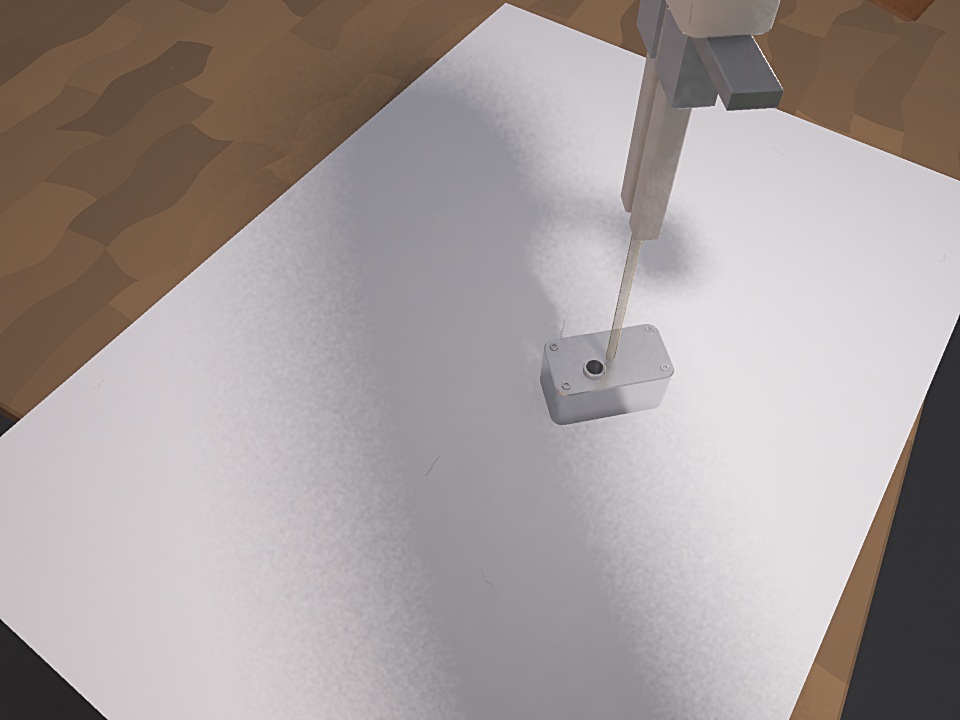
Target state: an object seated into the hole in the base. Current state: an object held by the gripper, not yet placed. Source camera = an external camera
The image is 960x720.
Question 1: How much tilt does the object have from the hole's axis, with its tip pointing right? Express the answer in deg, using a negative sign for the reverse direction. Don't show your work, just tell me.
1

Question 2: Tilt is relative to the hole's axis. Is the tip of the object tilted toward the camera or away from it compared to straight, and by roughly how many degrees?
Toward the camera, 4°

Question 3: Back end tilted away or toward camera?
away

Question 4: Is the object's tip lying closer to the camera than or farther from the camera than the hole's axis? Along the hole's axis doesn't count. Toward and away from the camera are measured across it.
farther
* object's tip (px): (610, 357)
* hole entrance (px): (594, 367)
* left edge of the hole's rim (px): (586, 365)
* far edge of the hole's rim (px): (596, 360)
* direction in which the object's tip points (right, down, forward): [0.01, 0.60, 0.80]
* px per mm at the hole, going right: 2.0
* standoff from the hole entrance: 0 mm
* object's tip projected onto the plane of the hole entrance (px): (610, 358)
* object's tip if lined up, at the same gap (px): (594, 366)
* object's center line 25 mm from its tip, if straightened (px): (617, 329)
